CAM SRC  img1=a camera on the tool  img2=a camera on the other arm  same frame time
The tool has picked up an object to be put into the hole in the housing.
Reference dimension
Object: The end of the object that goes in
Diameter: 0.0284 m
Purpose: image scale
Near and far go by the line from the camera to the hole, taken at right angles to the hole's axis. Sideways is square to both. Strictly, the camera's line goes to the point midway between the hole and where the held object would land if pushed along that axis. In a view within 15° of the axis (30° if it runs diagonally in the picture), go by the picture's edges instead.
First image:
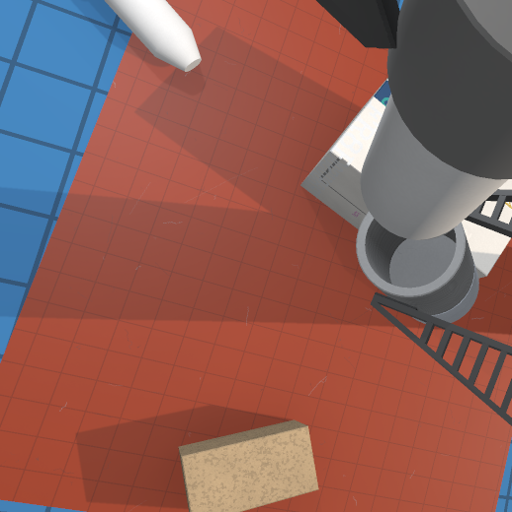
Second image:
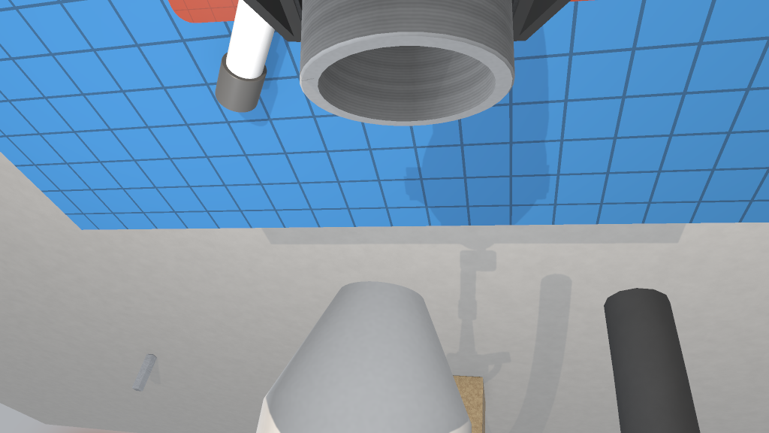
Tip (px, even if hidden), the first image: (405, 202)
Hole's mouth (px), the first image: (410, 243)
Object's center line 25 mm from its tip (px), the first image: (424, 175)
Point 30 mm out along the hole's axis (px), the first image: (393, 217)
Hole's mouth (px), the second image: (406, 89)
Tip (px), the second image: (381, 298)
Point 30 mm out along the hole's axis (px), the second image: (406, 266)
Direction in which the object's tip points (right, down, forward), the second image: [0.11, -0.87, 0.48]
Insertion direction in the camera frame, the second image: [0.01, -0.98, 0.17]
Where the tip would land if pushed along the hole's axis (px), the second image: (382, 82)
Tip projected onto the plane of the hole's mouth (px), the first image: (423, 235)

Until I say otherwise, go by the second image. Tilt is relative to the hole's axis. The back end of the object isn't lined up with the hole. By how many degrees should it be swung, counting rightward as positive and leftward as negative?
+6°

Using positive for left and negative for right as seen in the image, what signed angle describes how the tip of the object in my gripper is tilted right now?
-6°

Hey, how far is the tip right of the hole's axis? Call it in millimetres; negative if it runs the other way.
-3.9

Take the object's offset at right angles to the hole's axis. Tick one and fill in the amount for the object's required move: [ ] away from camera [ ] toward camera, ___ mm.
Away from camera, 2.9 mm

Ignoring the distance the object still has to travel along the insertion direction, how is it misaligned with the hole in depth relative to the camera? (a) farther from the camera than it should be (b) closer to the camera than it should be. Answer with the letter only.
b

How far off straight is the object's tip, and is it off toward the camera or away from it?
19°, away from the camera

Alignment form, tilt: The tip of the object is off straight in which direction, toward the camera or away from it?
The tip is off straight by 19° away from the camera.
